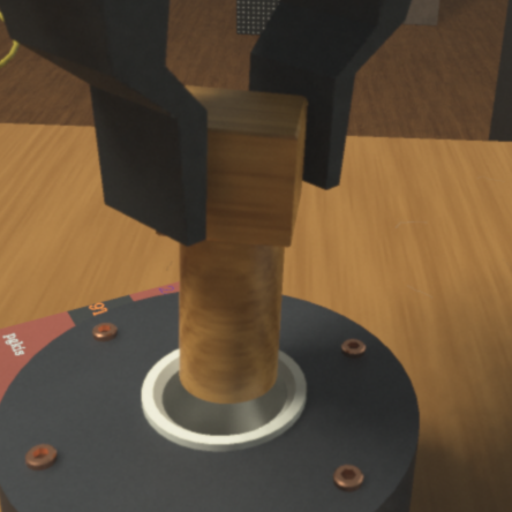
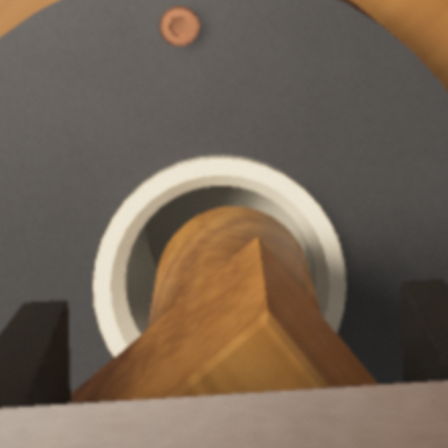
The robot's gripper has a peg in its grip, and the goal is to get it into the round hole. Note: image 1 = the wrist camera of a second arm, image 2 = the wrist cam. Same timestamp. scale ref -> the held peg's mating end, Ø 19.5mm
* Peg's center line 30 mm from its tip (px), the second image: (238, 386)
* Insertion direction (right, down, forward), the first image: [-0.05, 0.90, 0.44]
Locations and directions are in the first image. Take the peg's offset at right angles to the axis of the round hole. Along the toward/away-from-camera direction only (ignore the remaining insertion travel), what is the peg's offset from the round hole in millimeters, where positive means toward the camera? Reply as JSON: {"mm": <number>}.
{"mm": -1.8}
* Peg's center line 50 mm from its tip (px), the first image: (236, 138)
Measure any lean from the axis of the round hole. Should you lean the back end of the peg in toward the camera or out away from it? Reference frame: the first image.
toward
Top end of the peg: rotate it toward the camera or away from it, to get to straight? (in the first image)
Toward
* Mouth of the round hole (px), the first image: (225, 386)
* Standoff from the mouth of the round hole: 1.9 mm
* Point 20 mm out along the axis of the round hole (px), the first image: (224, 302)
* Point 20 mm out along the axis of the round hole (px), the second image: (212, 347)
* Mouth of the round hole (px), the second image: (220, 285)
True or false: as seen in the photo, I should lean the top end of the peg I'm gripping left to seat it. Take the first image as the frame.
True
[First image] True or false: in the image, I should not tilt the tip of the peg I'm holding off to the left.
True
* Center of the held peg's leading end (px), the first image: (228, 372)
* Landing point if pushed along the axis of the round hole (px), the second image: (233, 278)
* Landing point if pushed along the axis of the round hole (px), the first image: (228, 380)
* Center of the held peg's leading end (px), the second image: (233, 283)
